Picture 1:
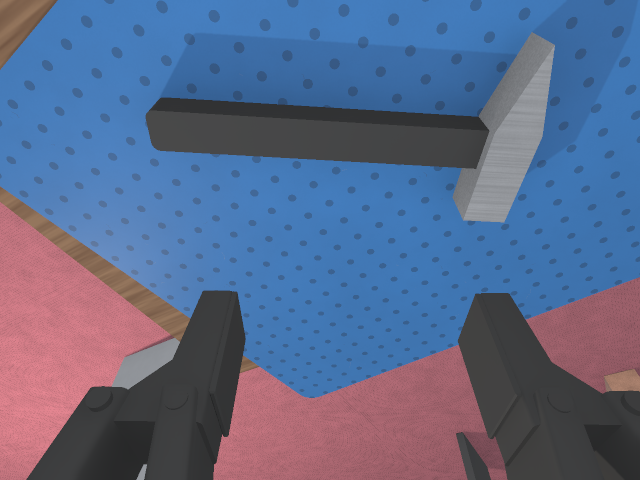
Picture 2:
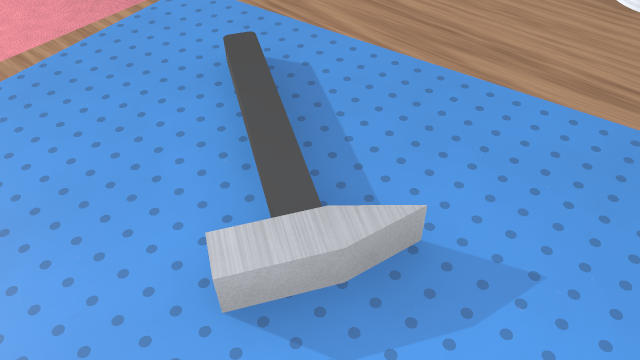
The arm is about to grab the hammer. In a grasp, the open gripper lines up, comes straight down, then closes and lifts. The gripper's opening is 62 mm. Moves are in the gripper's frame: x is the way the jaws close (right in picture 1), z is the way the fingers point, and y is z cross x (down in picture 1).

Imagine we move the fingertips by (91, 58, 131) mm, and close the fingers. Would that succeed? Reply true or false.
true
